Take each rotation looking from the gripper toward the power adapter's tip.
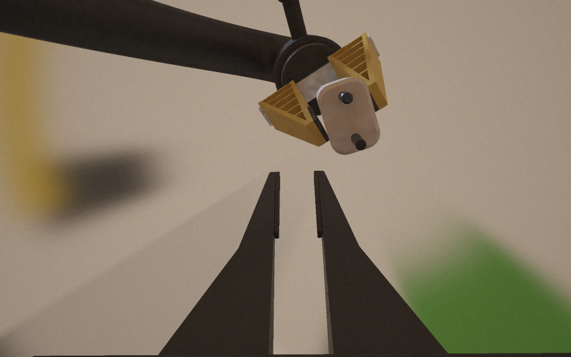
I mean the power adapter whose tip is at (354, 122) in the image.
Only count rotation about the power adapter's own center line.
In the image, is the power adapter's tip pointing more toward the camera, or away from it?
toward
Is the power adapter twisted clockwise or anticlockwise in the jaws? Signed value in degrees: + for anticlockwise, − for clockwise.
14
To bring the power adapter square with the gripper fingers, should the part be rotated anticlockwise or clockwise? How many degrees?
14° clockwise
